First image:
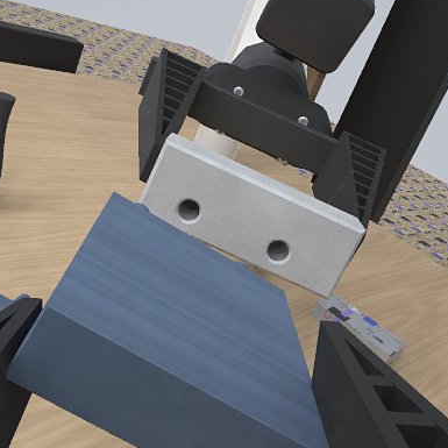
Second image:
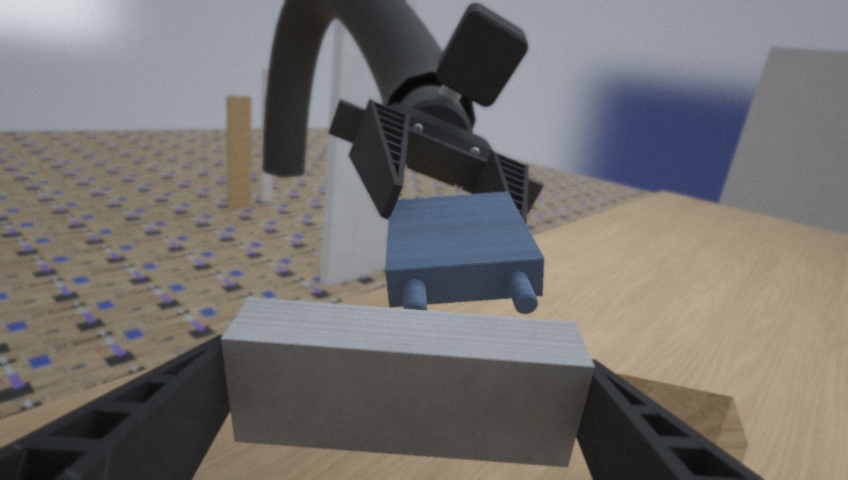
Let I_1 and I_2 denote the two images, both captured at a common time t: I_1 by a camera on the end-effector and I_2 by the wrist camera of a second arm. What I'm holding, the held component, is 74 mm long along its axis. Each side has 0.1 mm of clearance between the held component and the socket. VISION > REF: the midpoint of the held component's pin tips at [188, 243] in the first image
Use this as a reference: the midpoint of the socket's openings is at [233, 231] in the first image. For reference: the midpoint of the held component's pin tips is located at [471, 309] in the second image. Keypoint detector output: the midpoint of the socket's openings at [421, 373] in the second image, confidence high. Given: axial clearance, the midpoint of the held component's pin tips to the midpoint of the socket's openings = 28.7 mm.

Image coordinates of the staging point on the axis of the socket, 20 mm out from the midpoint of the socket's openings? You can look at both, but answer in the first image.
[232, 252]
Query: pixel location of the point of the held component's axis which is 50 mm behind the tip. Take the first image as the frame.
[179, 336]
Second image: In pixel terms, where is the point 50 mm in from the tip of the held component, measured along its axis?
[454, 235]
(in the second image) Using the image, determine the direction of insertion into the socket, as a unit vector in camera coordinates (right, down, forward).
[-0.04, 0.42, -0.91]
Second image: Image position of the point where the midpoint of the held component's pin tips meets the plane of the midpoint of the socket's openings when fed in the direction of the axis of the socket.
[477, 377]
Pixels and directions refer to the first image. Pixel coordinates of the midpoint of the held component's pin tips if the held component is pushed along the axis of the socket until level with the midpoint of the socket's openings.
[196, 214]
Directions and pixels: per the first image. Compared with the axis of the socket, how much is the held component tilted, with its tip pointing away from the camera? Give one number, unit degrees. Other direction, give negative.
-1
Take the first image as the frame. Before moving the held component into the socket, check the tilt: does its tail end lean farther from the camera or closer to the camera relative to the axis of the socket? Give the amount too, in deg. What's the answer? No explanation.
Farther, 1 deg
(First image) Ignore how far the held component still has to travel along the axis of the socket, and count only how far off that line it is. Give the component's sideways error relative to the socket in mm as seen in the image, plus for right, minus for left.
-12.5 mm
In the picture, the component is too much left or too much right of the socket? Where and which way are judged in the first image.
Too much left
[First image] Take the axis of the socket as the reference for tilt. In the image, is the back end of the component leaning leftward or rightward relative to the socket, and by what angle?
Rightward, 4°
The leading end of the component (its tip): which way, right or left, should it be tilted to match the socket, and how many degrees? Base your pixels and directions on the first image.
Right, 4°
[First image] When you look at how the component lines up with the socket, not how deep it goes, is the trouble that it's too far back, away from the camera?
No
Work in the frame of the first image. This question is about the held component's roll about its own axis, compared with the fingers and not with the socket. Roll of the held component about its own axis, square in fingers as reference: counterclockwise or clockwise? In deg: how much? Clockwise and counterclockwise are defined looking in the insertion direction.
Clockwise, 27 deg
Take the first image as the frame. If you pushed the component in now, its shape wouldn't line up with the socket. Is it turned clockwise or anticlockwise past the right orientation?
It's turned clockwise past it.
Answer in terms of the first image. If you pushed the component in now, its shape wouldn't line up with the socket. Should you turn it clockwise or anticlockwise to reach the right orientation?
Turn it anticlockwise.
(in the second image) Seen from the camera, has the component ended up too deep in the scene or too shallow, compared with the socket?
Too deep
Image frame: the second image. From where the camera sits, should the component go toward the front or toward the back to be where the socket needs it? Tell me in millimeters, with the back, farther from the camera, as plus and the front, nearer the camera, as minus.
-1.3 mm
